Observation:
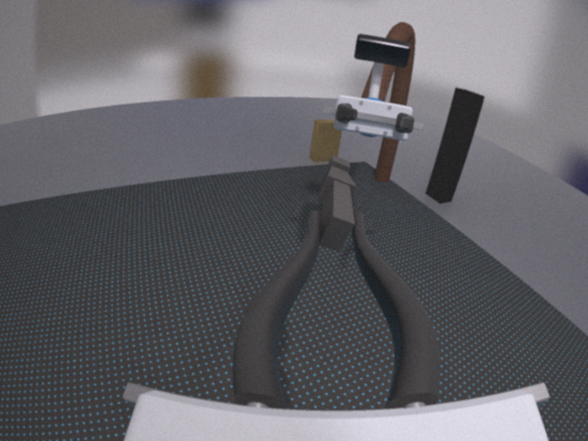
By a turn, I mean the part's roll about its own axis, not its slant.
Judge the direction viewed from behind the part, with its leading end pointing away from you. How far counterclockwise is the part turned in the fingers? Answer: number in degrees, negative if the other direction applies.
-24

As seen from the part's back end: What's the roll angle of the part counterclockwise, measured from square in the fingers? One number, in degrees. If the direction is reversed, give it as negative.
-24

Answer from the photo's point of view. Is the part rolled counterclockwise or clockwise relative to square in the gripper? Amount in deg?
24 degrees clockwise

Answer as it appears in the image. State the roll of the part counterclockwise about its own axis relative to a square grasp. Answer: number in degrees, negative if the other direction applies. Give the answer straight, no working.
-24
